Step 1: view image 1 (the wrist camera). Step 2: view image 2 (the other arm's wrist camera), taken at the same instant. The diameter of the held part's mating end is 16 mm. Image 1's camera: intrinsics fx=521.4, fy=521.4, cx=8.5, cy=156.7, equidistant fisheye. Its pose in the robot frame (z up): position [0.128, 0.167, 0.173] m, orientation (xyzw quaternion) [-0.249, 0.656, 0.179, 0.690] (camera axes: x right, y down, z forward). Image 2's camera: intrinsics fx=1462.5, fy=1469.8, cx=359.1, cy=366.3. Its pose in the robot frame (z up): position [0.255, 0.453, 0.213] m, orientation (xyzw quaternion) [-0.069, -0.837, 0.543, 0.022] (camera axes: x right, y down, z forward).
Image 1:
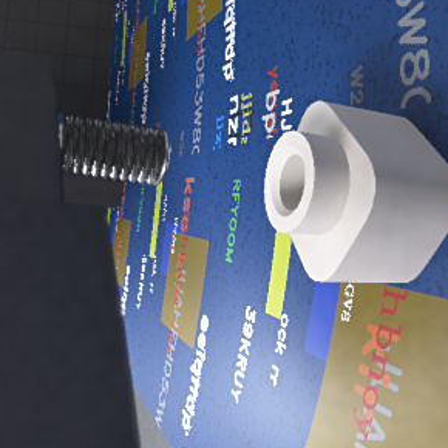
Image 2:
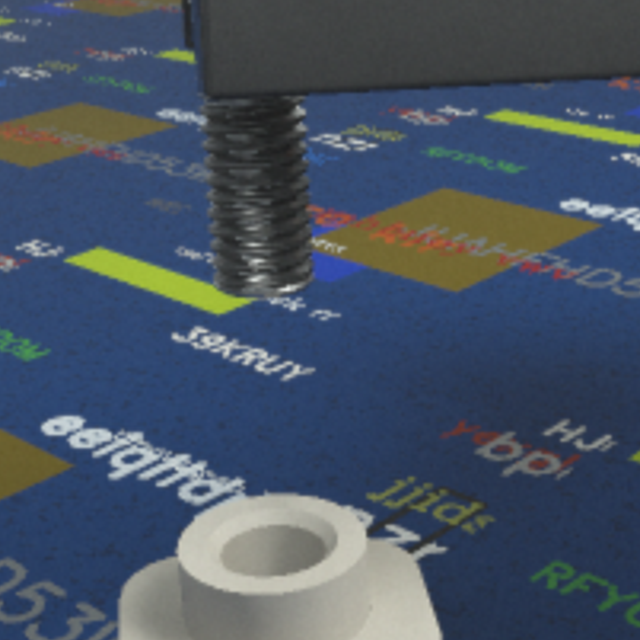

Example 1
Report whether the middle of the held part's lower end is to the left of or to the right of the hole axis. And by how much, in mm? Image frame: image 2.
1.6 mm right
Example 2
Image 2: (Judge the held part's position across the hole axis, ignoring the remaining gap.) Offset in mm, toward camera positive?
-4.7 mm
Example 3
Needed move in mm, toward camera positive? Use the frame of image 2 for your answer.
4.7 mm
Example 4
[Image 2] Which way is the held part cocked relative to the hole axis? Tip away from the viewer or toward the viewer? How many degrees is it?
3° toward
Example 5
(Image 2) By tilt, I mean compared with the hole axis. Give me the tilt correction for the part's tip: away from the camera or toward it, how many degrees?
Away from the camera, 3°
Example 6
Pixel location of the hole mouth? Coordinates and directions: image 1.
x=287, y=181
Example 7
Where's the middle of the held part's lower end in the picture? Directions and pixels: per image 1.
x=161, y=157
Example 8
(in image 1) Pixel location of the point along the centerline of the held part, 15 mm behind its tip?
x=108, y=149
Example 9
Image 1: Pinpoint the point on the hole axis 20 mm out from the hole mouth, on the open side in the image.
x=229, y=175
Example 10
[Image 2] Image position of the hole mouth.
x=272, y=541
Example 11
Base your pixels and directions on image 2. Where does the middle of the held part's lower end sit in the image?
x=264, y=283
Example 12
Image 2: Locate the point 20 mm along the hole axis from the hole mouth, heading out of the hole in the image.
x=264, y=430
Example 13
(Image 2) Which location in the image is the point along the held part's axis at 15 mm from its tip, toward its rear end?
x=258, y=187
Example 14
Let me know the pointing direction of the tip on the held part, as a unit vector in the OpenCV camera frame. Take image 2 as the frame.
[0.04, 0.93, 0.37]
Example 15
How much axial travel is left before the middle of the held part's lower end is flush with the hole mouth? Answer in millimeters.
42.6 mm
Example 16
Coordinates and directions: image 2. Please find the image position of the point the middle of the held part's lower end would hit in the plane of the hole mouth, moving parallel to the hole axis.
x=281, y=526
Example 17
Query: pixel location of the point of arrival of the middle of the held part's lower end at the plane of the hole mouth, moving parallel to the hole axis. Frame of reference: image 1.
x=295, y=173
